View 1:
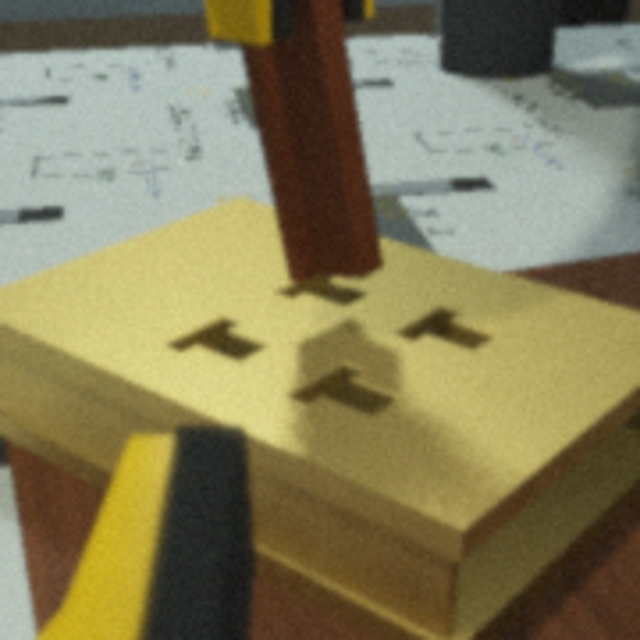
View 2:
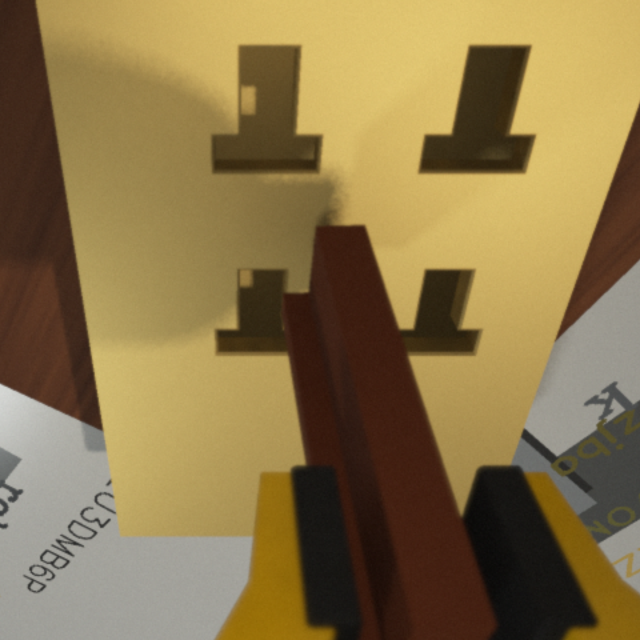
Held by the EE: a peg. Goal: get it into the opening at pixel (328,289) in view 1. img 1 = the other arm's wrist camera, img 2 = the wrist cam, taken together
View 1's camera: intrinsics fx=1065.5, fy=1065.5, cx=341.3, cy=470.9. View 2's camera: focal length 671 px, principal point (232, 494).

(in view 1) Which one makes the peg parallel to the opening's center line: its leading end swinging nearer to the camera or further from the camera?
Further
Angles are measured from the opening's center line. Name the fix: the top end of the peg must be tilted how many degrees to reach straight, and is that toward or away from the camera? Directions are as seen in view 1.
4 degrees toward the camera
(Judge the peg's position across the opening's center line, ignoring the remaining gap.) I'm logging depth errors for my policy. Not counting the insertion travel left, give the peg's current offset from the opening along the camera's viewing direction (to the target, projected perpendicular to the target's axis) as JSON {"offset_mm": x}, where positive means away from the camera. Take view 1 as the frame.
{"offset_mm": -20}
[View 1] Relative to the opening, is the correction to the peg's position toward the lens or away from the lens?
Away from the lens
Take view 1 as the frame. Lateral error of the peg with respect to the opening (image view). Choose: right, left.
Right
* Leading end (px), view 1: (342, 270)
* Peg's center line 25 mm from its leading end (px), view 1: (324, 170)
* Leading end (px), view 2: (333, 271)
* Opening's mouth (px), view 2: (261, 314)
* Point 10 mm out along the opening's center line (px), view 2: (263, 335)
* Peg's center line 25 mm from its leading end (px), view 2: (355, 356)
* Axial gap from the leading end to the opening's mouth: 14 mm
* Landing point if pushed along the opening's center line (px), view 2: (326, 243)
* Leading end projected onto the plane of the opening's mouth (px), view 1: (343, 322)
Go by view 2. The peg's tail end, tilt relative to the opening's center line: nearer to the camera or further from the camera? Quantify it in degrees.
Further, 11 degrees
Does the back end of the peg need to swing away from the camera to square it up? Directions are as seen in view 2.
No
